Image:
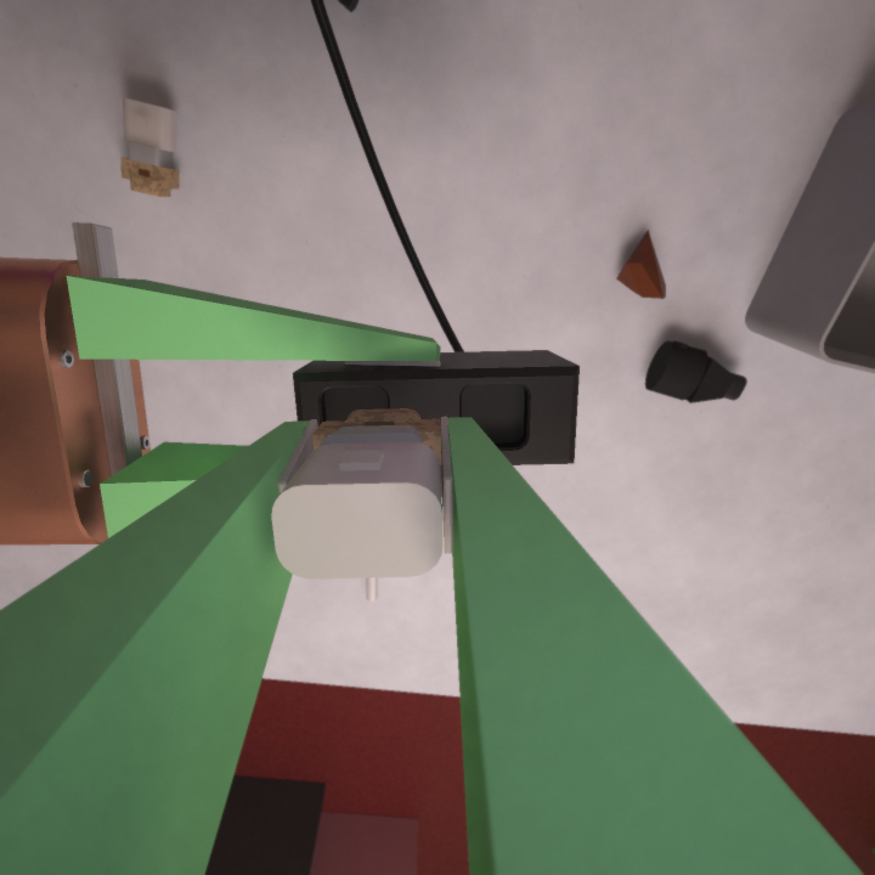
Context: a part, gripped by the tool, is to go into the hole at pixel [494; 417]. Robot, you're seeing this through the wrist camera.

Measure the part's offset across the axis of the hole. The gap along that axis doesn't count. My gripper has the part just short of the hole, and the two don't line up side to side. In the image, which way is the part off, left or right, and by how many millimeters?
Left, 30.7 mm
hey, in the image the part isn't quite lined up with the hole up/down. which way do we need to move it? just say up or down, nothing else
up
